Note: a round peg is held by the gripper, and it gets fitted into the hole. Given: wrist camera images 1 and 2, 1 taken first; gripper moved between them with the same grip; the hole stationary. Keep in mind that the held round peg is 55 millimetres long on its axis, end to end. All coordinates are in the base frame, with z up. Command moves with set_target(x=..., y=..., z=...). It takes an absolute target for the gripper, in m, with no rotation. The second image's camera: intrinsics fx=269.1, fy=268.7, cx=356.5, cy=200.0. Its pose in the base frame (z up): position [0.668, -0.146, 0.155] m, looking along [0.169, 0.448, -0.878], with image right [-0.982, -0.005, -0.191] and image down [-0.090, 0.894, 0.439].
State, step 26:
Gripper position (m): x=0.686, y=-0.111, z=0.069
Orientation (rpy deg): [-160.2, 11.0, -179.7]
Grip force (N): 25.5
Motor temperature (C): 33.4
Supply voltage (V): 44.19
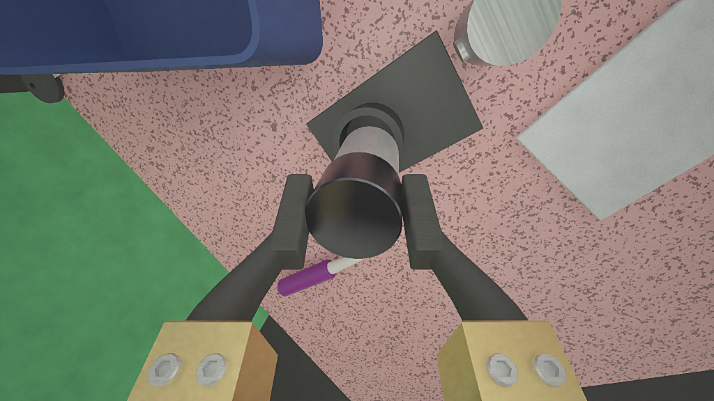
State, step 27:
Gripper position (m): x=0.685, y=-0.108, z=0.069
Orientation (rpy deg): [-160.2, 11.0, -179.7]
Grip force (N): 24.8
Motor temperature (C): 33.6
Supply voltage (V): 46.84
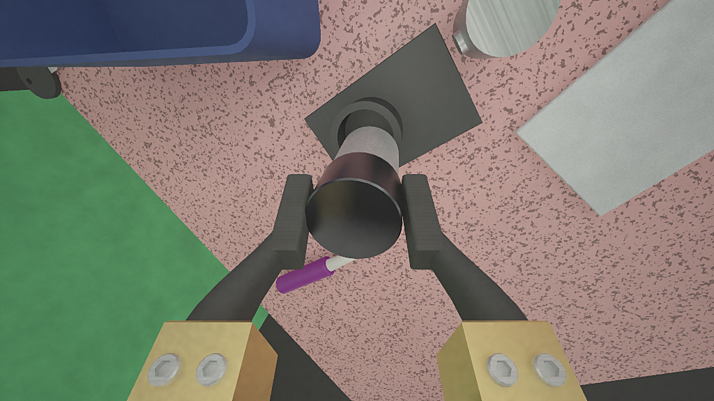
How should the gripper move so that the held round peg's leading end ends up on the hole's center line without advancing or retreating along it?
set_target(x=0.688, y=-0.114, z=0.069)

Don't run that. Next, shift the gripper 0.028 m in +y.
set_target(x=0.685, y=-0.080, z=0.069)

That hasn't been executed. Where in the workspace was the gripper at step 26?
x=0.686, y=-0.111, z=0.069

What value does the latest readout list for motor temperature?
33.6 C
